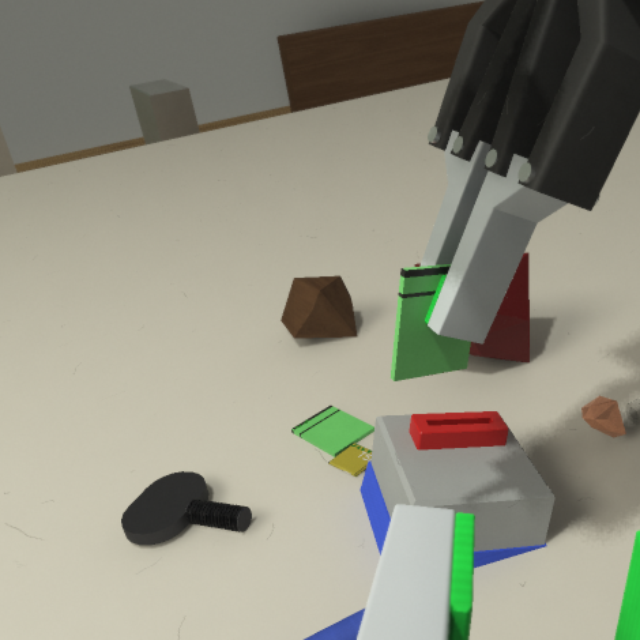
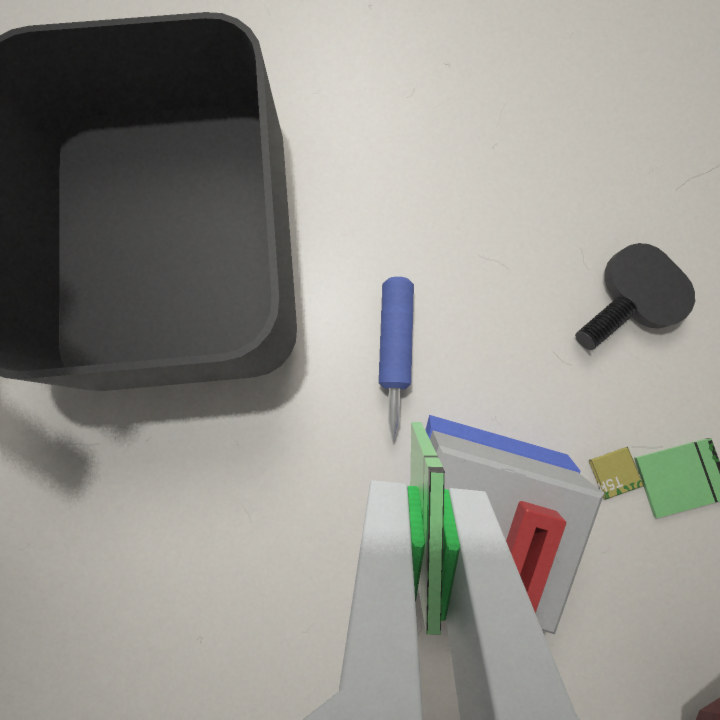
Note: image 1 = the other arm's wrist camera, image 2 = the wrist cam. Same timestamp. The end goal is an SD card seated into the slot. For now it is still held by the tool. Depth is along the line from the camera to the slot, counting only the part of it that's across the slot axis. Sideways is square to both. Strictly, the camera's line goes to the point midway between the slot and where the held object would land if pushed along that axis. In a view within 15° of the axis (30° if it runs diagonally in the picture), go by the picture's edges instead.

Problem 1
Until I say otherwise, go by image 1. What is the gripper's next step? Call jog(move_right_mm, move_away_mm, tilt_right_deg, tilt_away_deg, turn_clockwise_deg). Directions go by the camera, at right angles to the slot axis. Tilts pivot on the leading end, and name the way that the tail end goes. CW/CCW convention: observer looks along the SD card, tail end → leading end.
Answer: jog(12.0, 58.8, 1, -1, 15)
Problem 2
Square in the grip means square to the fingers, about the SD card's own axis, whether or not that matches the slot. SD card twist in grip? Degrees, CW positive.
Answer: -5°
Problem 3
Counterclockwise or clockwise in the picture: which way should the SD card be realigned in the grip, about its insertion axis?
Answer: clockwise
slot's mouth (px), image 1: (460, 421)
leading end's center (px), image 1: (429, 373)
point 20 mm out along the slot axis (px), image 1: (467, 374)
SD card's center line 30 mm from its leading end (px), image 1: (441, 272)
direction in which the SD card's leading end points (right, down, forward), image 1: [-0.11, 0.92, 0.37]
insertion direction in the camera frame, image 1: [-0.13, 0.91, 0.39]
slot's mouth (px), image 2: (529, 566)
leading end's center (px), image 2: (415, 478)
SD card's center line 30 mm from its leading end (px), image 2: (433, 547)
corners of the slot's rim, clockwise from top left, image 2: (536, 527), (548, 531), (523, 604), (511, 601)
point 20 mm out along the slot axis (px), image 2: (552, 605)
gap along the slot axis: 48.1 mm
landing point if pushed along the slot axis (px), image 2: (405, 425)
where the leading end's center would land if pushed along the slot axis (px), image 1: (409, 512)
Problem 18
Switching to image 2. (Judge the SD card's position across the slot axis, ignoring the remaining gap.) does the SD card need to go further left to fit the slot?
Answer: no
